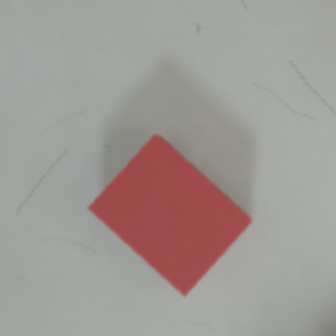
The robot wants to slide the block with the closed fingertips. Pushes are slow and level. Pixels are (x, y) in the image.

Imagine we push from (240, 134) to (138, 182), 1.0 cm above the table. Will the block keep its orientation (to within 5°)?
No
